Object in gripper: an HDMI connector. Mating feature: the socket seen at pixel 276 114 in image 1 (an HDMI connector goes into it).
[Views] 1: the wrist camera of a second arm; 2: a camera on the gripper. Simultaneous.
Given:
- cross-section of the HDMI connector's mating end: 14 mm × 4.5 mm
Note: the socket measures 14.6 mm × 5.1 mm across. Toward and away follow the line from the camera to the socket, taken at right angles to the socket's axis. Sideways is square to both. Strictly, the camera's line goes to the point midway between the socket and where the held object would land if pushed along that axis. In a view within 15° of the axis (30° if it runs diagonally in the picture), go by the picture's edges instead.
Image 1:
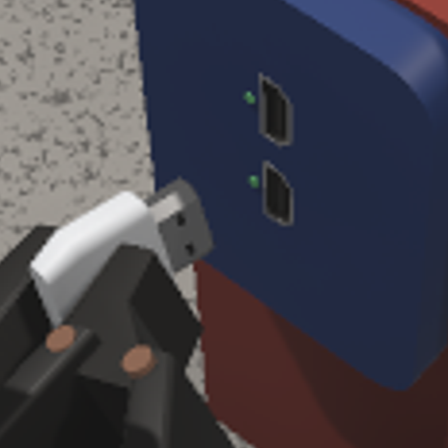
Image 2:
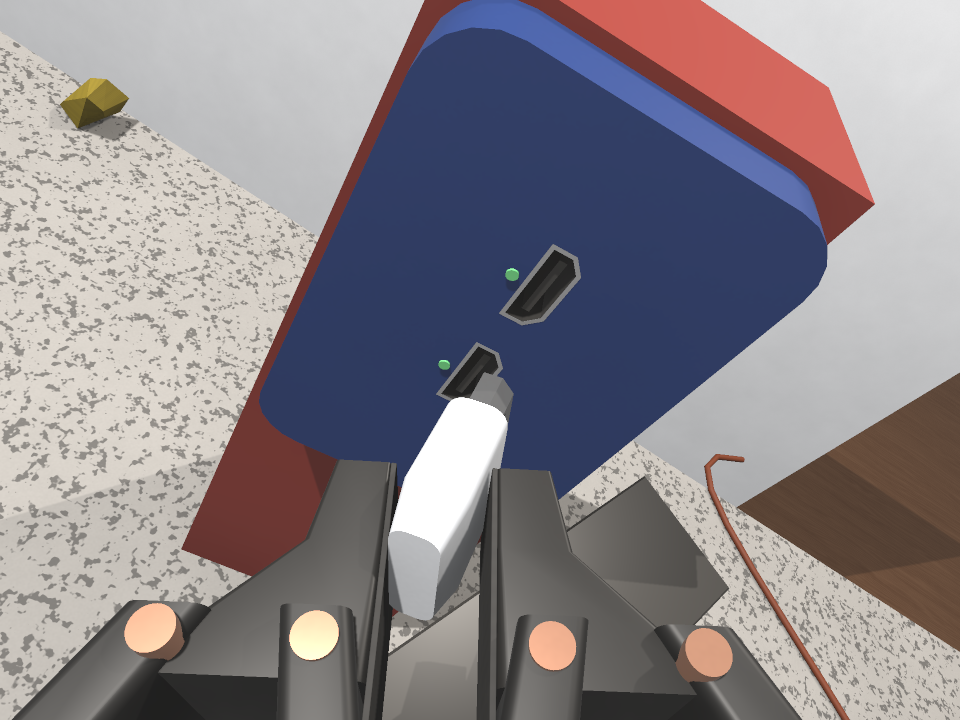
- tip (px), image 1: (199, 216)
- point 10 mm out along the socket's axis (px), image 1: (235, 152)
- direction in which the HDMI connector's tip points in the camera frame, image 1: [0.78, -0.47, 0.41]
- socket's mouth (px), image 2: (543, 290)
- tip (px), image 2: (494, 413)
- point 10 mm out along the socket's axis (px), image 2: (535, 335)
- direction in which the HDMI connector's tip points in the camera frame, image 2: [0.33, -0.58, 0.74]
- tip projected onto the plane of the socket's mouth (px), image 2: (512, 324)
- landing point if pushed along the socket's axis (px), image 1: (275, 145)

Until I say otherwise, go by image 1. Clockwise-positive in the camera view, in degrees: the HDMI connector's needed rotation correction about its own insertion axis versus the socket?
23°

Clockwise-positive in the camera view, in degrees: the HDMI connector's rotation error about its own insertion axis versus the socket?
-23°

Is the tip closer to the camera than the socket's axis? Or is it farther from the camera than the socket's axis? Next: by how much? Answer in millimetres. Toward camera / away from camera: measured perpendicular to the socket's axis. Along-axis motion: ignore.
8 mm farther

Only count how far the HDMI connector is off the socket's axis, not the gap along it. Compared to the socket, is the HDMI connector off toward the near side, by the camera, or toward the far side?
Toward the far side, 8 mm.

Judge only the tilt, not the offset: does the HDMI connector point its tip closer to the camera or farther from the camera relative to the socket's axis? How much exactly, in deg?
4° closer

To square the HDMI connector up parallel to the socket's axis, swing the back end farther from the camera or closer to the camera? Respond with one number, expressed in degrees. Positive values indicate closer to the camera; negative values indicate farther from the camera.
4
